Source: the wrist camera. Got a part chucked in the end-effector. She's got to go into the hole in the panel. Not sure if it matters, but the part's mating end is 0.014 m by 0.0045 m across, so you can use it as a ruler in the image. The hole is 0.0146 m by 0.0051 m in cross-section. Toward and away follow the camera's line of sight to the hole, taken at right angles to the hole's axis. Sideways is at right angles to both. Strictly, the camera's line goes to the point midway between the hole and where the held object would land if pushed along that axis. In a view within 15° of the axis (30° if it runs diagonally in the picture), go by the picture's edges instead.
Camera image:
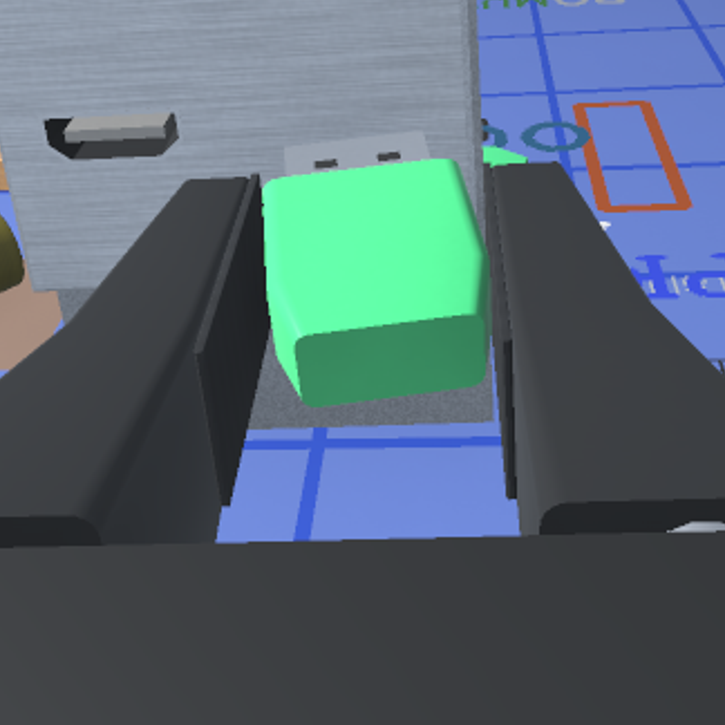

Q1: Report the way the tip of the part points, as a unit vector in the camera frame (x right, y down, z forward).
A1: [-0.11, -0.52, 0.85]

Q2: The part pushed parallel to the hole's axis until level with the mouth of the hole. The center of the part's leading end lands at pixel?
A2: (359, 125)

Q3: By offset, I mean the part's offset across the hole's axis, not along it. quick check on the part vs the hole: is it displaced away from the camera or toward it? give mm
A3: toward the camera, 11.9 mm

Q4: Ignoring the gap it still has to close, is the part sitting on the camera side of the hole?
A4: Yes

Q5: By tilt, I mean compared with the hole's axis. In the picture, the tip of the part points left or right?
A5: left

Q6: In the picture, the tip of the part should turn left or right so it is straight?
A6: right

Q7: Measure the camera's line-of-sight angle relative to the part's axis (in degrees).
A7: 33°

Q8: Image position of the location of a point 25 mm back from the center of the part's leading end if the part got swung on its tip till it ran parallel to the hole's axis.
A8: (336, 288)

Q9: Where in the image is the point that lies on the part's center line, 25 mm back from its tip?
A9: (384, 319)

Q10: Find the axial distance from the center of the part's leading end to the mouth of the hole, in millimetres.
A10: 7.6 mm

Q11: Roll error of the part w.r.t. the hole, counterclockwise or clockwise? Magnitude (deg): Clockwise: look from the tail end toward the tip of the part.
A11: 0°
